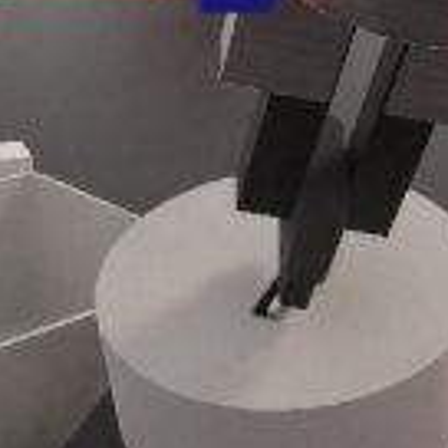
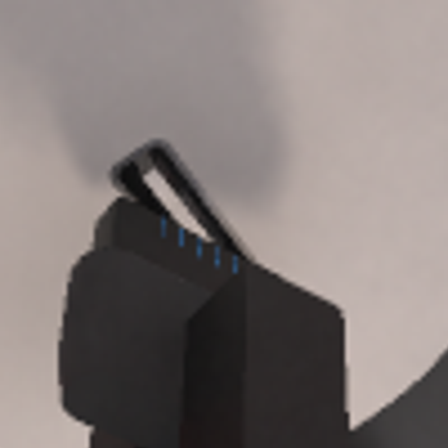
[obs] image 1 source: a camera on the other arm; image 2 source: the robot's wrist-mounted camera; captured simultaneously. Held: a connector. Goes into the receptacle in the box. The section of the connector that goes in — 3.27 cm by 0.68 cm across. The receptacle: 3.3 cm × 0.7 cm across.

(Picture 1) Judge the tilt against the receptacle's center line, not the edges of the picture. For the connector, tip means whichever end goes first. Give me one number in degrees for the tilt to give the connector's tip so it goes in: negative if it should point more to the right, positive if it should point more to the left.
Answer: -17°
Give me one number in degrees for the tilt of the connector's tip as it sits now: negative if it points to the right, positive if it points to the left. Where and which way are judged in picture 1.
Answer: +17°
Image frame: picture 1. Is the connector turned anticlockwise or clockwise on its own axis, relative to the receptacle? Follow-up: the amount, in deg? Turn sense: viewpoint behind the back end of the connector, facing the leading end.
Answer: 26° anticlockwise
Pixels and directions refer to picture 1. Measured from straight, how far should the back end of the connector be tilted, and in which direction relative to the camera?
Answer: 9°, away from the camera
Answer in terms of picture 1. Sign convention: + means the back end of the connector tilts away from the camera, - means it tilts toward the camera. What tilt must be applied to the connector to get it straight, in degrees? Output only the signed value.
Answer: +9
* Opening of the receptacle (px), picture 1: (293, 275)
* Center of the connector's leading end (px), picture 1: (292, 258)
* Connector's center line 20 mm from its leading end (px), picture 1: (313, 198)
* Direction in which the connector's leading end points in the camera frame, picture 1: [-0.19, 0.69, 0.70]
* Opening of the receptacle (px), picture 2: (202, 242)
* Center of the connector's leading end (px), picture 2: (212, 263)
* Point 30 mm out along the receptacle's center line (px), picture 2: (264, 375)
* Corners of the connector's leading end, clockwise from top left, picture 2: (119, 192), (325, 299), (295, 327), (92, 225)
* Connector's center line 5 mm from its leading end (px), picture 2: (211, 290)
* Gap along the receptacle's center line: 0.0054 m
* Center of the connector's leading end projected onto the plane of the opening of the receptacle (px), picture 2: (202, 242)
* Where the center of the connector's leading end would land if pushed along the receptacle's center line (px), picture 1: (293, 275)
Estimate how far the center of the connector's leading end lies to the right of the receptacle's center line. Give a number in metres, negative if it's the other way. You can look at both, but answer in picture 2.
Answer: 0.0000
